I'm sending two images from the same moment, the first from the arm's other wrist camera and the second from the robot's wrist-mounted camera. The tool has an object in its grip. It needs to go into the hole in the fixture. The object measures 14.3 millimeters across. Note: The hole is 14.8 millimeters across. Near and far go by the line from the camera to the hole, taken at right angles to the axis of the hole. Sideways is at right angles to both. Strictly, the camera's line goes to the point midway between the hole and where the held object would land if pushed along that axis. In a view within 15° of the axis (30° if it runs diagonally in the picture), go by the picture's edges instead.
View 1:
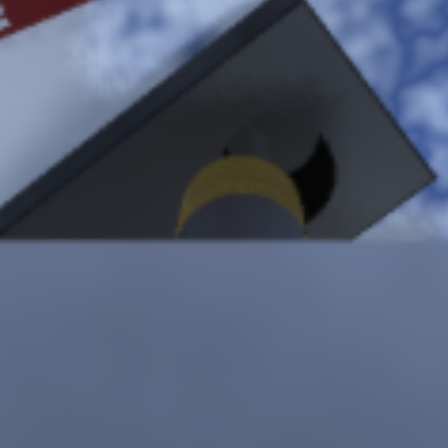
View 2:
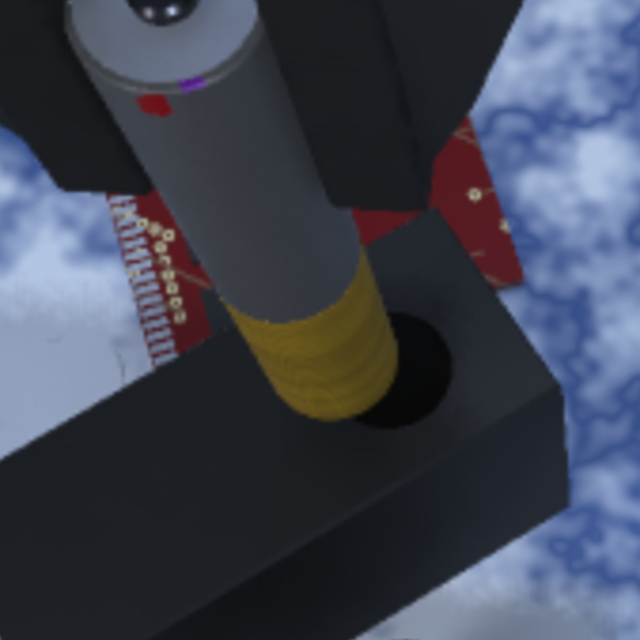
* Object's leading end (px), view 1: [241, 212]
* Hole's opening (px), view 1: [277, 174]
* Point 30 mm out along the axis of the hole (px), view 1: [286, 237]
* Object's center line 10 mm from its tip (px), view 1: [241, 234]
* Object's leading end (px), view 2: [333, 360]
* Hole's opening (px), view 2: [389, 369]
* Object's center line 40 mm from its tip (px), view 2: [214, 102]
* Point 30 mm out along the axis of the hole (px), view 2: [330, 210]
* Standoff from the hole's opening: 0.74 cm
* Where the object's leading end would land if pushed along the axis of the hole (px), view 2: [348, 391]
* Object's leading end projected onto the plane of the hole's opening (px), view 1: [241, 198]
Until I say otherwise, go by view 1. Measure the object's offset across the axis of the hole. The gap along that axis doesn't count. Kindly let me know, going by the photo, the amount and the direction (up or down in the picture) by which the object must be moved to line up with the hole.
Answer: Up, 3.1 mm
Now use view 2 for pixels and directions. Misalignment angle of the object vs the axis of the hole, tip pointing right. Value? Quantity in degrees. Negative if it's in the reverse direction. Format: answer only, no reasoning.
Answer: 0
